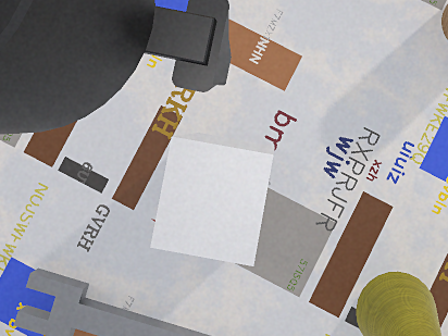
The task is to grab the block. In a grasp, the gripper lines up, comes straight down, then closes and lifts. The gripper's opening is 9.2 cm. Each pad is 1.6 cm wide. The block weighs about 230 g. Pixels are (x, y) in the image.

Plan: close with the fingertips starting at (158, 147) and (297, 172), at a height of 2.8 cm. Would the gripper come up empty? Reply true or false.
false
